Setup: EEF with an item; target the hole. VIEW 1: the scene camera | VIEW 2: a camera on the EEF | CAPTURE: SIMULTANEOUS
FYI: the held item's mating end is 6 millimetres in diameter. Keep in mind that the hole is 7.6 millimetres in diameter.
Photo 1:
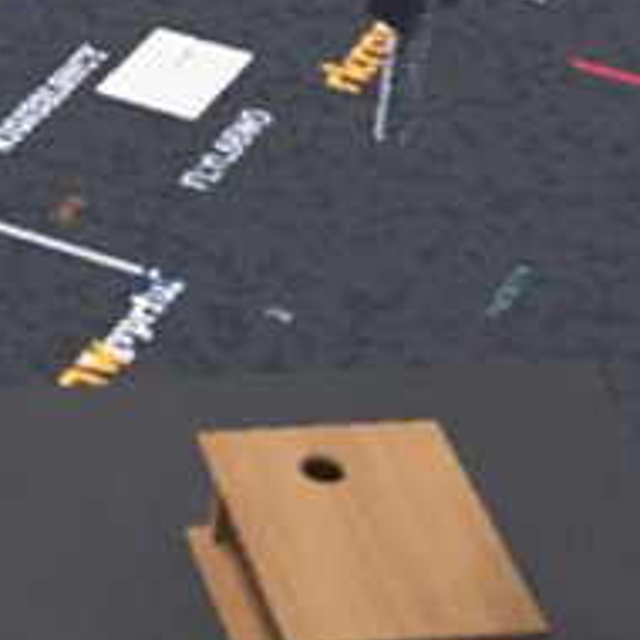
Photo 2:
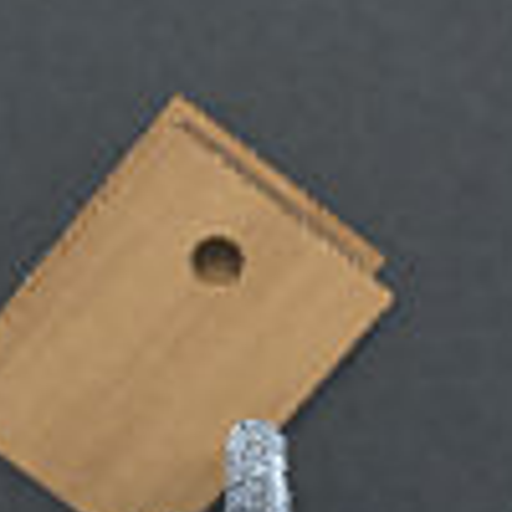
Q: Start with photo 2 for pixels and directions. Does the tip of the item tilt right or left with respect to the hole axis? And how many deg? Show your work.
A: Tip at [255, 442]
10 mm back along its center line: [257, 482]
If it were straight, that would be at [254, 482]
The difference has a component of 2.9 px right
At about 10.0 px/mm, that's 2.9 / 10.0 = 0.3 mm
Its tail end leans asin(0.3 / 10) = 2° that way, so its tip points left
=> 2° left

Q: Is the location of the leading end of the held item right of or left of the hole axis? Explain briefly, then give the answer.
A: Tip at [255, 442], hole at [217, 263]
Gap along the axis ≈ 62.1 mm
Pushed straight in, it lands at [260, 270]
Its miss has a component of 43.3 px right
Scale that way ≈ 6.81 px/mm
Offset = 43.3 / 6.81 = 6.4 mm
=> Right
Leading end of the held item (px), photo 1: [393, 137]
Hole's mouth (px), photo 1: [324, 468]
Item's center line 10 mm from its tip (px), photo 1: [401, 82]
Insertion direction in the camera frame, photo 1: [-0.05, 0.91, 0.42]
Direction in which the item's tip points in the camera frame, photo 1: [-0.07, 0.91, 0.40]
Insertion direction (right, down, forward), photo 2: [-0.01, -0.14, 0.99]
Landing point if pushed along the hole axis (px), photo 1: [350, 455]

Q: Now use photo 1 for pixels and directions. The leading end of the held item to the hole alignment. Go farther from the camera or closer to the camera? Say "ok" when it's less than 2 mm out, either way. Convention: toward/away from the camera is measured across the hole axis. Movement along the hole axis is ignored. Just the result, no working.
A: Closer
